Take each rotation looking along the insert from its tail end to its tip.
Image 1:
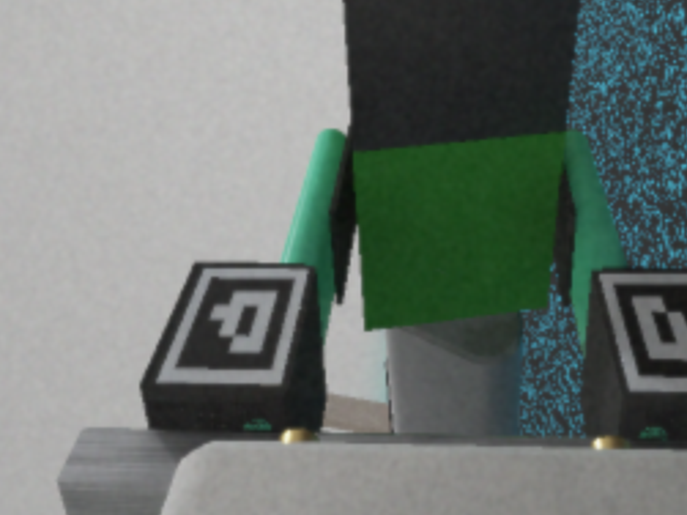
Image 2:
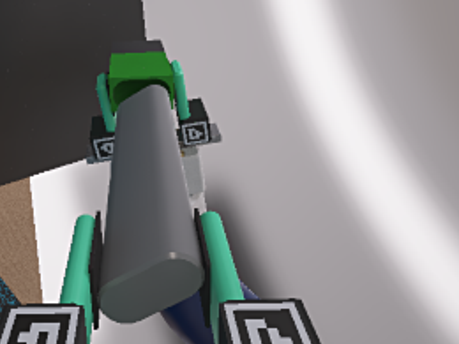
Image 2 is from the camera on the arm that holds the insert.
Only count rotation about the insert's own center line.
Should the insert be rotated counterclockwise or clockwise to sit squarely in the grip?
clockwise
